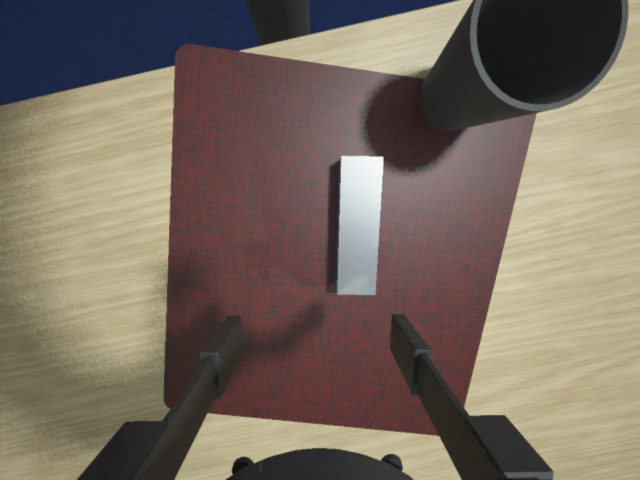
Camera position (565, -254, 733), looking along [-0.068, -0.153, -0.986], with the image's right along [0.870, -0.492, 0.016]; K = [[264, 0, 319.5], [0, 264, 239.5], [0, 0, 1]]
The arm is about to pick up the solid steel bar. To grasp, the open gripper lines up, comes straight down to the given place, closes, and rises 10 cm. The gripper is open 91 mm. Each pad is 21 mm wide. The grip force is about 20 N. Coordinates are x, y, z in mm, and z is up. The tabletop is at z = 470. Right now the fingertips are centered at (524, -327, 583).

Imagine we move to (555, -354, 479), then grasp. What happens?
It swings in the fingers, since they grip too far from its center of mass.
